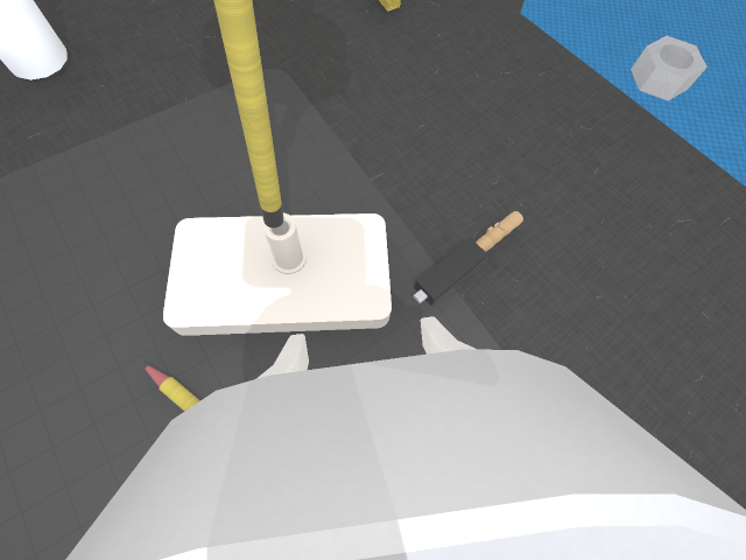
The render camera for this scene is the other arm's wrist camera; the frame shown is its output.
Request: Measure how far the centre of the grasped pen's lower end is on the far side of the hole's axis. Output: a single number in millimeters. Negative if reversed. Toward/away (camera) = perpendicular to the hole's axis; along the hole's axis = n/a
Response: -12.0

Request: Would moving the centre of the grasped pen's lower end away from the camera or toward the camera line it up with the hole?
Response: away

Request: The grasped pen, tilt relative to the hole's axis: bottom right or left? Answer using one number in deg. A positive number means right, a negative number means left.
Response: -4

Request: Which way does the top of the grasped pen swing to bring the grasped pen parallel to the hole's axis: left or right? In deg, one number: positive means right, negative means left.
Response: -4
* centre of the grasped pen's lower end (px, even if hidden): [273, 220]
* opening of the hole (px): [279, 226]
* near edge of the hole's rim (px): [281, 233]
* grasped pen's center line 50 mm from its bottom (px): [258, 138]
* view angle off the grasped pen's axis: 32°
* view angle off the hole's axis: 32°
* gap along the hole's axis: 24.8 mm
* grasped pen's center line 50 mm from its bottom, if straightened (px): [247, 139]
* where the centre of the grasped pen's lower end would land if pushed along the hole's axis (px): [282, 247]
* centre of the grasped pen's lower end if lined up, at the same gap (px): [270, 197]
